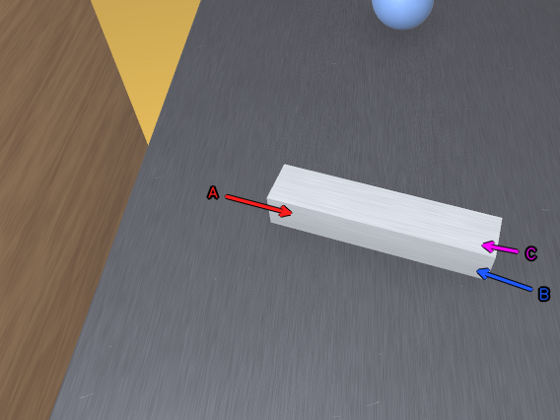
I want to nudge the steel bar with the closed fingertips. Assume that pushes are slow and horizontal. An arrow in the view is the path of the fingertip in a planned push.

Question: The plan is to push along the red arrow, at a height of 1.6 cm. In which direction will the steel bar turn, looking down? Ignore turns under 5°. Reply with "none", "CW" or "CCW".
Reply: none
